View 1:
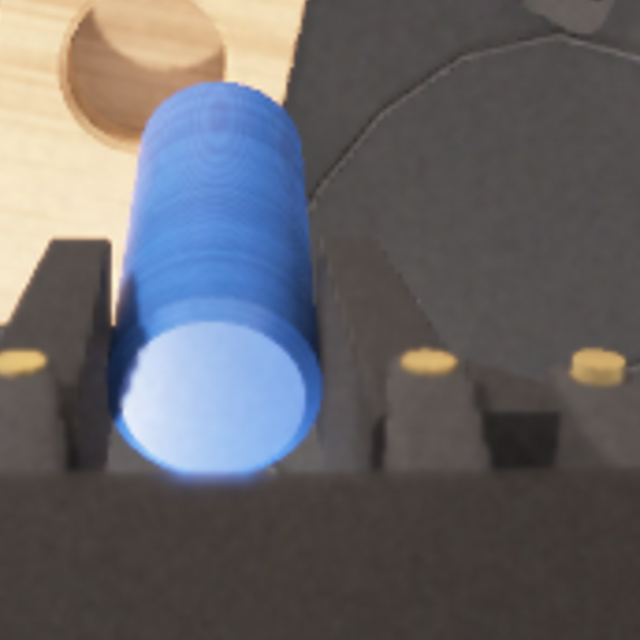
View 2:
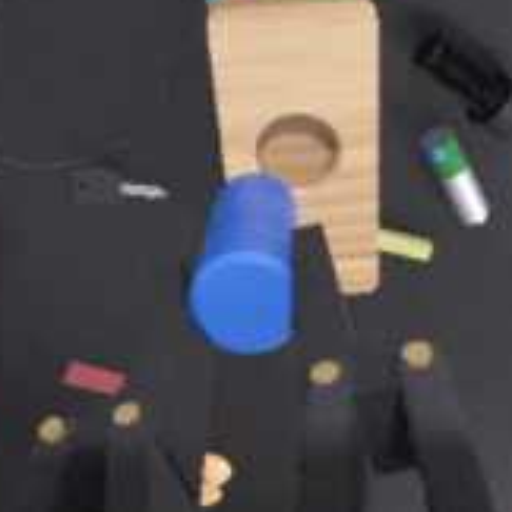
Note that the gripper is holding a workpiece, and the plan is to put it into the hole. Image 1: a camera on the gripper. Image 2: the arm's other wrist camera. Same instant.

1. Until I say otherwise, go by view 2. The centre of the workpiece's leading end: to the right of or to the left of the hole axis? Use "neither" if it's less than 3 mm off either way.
Left
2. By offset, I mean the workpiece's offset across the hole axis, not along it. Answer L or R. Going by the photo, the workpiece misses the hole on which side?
L
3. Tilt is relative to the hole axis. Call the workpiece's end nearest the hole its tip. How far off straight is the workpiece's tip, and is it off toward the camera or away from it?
13°, away from the camera
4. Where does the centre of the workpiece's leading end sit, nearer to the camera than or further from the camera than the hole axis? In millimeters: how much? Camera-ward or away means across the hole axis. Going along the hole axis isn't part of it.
3.2 mm nearer
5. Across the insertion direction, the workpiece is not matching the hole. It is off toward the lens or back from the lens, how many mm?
Toward the lens, 3.2 mm.
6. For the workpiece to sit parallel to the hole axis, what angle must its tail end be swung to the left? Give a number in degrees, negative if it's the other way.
-1
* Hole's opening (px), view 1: (146,68)
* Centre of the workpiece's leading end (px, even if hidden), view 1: (220,151)
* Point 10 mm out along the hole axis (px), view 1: (144,76)
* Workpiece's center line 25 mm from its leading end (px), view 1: (218,228)
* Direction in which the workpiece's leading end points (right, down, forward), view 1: [0.03, -0.52, 0.85]
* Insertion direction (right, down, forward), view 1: [0.00, -0.32, 0.95]
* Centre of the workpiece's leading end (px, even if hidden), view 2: (256,210)
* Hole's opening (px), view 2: (296,154)
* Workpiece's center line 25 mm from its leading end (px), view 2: (253,240)
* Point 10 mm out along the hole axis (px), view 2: (297,167)
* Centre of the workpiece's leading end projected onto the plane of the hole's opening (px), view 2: (256,148)
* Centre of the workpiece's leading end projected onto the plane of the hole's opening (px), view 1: (215,102)
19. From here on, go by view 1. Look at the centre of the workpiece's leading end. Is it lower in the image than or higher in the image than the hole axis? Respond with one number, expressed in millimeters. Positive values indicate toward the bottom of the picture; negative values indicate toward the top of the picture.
6.3
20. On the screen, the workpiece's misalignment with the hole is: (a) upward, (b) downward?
(b) downward
